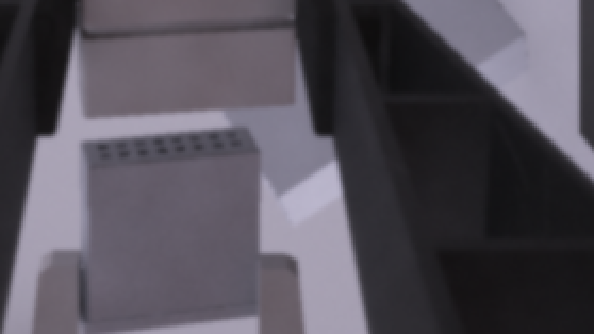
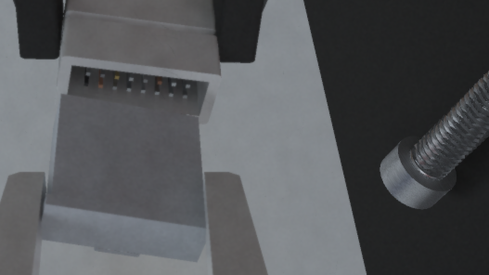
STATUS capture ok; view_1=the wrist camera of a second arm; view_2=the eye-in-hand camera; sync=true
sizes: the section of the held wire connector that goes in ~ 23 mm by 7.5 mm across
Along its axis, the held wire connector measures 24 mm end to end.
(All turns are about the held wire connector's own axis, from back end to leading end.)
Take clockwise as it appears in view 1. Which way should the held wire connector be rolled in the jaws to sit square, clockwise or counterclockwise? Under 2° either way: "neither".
Clockwise
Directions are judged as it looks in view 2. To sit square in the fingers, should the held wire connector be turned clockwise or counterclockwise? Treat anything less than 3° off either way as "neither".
Counterclockwise
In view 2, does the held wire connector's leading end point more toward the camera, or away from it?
Away
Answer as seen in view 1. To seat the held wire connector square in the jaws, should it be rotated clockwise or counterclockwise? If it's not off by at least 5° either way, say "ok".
Clockwise
